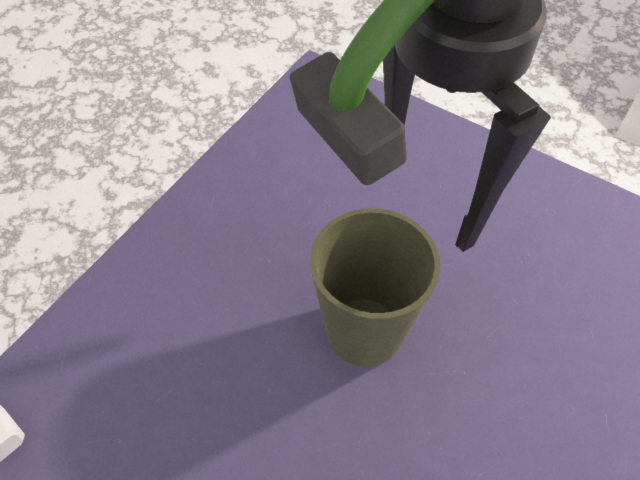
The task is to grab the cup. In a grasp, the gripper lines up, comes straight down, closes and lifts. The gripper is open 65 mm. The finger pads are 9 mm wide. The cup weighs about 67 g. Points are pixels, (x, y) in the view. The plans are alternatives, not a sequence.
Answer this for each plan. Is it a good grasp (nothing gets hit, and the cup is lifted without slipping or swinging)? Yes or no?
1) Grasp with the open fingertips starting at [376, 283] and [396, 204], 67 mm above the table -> Yes
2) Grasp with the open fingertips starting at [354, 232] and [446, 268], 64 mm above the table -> No
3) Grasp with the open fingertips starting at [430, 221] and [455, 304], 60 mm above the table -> No
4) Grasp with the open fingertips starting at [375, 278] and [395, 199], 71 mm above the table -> Yes
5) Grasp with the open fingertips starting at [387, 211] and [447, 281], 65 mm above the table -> No
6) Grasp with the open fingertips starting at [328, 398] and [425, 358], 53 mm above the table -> No
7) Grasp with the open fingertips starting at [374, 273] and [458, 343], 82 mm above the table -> Yes
